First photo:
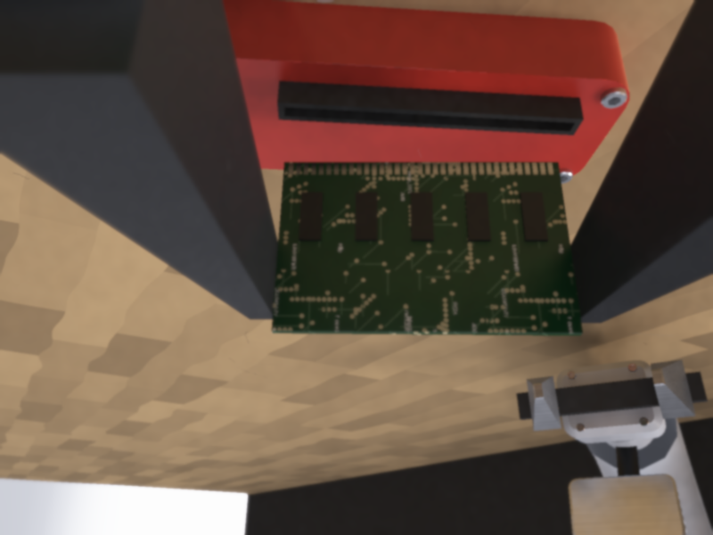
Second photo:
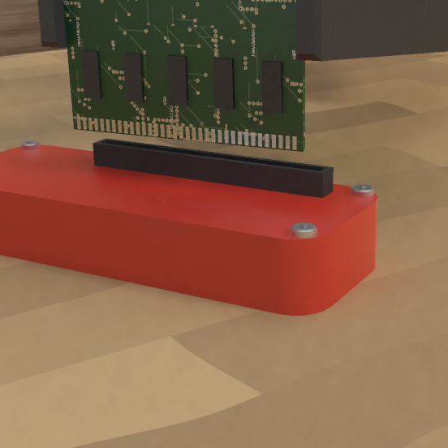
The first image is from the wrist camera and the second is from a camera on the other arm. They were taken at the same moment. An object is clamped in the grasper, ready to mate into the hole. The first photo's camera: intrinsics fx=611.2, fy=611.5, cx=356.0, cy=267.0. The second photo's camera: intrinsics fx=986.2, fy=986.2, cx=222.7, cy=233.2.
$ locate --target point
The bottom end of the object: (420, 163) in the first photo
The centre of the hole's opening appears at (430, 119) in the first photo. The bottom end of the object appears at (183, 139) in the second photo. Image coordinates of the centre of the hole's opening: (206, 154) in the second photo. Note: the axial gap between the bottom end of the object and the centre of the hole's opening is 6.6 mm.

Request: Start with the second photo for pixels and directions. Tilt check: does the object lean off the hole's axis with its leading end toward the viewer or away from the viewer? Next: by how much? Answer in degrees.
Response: away, 1°
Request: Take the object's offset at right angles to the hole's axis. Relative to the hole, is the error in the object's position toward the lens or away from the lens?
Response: Toward the lens
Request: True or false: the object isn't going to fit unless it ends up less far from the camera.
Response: False
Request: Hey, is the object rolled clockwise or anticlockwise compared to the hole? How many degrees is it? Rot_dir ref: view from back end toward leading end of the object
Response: anticlockwise, 5°
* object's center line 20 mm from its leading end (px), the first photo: (422, 230)
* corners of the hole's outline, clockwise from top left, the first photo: (283, 107), (575, 122), (570, 131), (284, 116)
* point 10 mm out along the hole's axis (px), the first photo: (431, 152)
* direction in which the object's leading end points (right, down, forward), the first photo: [0.01, -0.91, 0.41]
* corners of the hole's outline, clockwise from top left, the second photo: (99, 142), (106, 140), (325, 167), (320, 171)
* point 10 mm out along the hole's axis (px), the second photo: (205, 120)
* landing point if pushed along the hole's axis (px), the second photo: (184, 162)
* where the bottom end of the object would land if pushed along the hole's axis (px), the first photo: (419, 142)
